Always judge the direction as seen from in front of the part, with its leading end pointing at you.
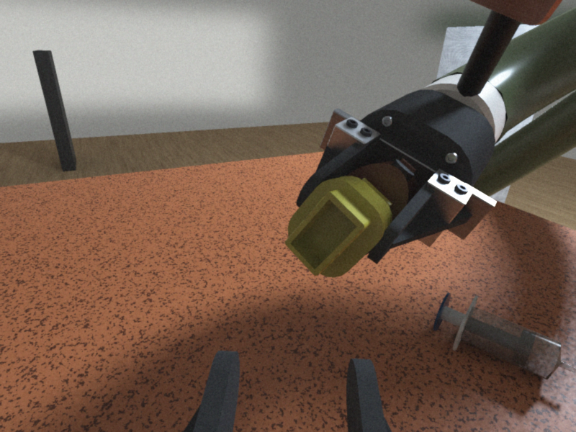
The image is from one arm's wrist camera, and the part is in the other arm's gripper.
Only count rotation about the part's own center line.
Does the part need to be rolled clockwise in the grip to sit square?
No
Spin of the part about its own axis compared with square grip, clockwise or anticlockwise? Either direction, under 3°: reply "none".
Clockwise
